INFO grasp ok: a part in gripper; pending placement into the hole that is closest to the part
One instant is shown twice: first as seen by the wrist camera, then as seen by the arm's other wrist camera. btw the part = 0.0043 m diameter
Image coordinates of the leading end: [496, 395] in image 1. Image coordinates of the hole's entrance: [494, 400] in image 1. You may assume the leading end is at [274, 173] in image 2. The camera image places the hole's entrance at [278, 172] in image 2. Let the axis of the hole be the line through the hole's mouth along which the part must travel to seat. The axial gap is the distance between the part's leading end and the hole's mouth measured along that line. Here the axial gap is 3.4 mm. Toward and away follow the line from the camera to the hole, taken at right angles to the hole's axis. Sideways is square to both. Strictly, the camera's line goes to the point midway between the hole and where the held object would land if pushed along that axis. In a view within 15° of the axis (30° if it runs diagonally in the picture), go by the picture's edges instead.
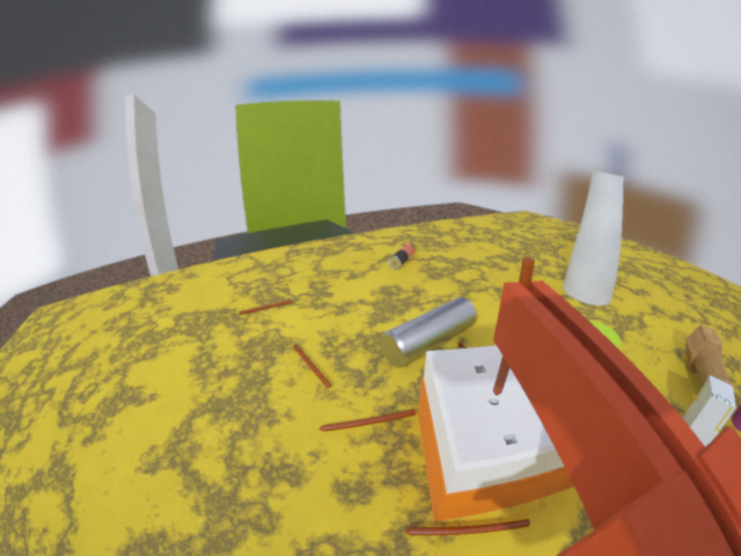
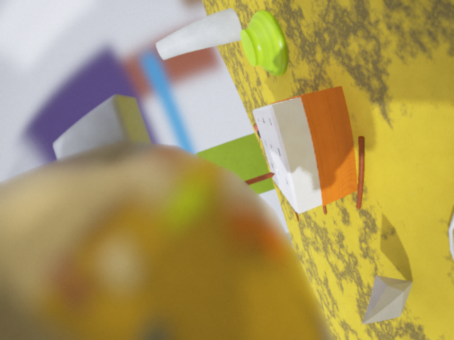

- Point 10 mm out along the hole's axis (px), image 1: [499, 383]
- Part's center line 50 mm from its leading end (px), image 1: [524, 284]
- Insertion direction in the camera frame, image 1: [0.03, 0.92, 0.40]
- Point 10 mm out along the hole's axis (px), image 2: [266, 176]
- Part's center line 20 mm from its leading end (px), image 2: [250, 181]
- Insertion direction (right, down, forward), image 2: [0.94, -0.32, -0.09]
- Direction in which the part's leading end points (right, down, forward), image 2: [0.94, -0.32, -0.09]
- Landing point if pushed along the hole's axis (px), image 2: [278, 172]
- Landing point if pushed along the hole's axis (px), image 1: [494, 400]
